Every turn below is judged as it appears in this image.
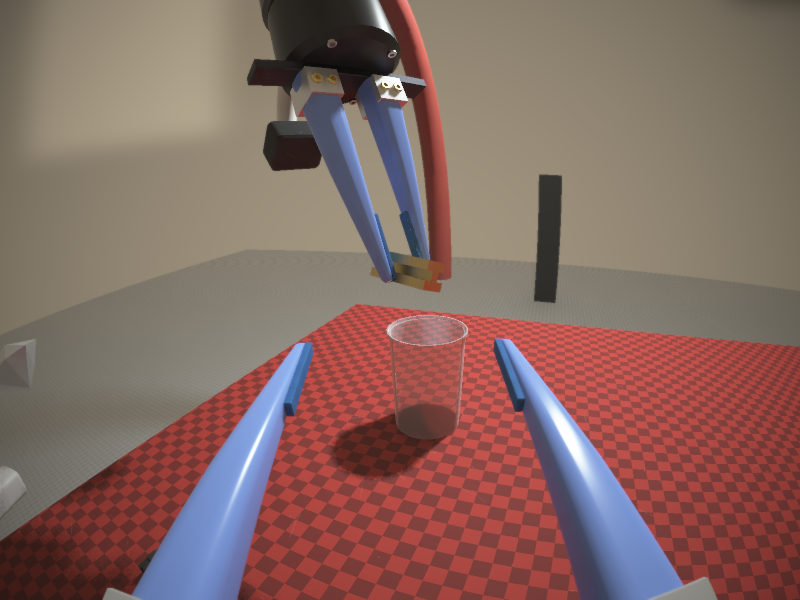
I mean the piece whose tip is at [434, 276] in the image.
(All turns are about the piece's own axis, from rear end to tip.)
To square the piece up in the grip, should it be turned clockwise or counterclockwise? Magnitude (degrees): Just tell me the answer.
18° counterclockwise
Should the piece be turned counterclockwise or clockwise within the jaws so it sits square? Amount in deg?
18° counterclockwise
